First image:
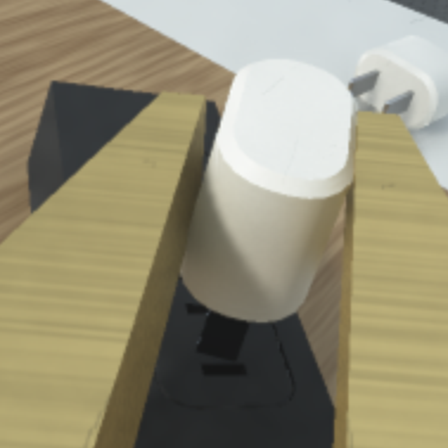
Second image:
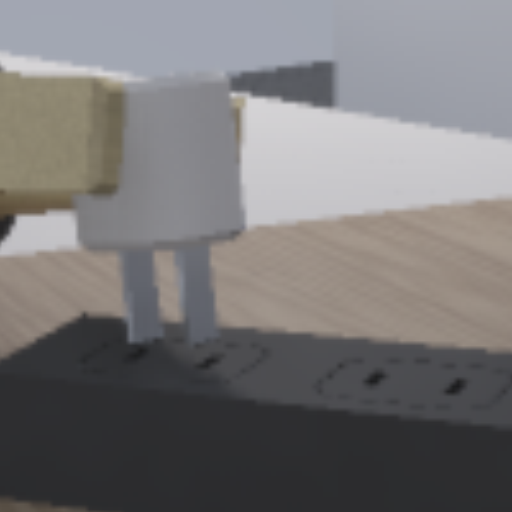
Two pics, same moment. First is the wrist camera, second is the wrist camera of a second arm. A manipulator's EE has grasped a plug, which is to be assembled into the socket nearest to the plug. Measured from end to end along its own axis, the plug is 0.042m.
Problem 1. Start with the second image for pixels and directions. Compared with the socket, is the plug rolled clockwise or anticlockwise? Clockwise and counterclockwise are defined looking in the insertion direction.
Clockwise

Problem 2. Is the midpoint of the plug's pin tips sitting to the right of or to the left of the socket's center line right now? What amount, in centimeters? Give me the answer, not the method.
Right, 0.03 cm

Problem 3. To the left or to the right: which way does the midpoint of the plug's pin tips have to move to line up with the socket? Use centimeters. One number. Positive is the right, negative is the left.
-0.03

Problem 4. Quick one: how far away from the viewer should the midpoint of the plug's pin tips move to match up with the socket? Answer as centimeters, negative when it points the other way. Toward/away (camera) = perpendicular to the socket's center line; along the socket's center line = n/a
0.07

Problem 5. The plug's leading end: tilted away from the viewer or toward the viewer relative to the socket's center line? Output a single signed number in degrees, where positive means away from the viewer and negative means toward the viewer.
-8

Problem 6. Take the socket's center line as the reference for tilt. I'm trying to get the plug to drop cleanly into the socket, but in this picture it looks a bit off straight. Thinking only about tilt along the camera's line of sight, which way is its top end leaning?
Away from the camera

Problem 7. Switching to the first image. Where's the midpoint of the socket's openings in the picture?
(215, 338)

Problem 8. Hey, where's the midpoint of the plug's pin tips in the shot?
(223, 321)

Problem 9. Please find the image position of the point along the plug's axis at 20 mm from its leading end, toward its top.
(255, 229)

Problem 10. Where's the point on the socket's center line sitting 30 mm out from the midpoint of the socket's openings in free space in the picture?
(274, 180)

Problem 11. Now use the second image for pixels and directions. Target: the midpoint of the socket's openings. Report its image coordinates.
(172, 358)

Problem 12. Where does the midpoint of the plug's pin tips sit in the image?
(174, 342)

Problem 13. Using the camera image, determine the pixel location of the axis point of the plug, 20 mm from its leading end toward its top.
(159, 218)

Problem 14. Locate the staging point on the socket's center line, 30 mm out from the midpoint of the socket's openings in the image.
(167, 174)

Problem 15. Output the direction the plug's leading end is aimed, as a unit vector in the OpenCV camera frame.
[0.12, 0.99, 0.09]

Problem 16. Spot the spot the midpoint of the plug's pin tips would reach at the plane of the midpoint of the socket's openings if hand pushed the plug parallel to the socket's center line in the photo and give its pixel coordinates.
(174, 360)

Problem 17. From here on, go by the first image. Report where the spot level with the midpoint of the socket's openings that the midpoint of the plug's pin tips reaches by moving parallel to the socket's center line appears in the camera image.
(218, 335)

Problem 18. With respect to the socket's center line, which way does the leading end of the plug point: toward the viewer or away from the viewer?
Away

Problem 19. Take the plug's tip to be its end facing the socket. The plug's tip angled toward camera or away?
away
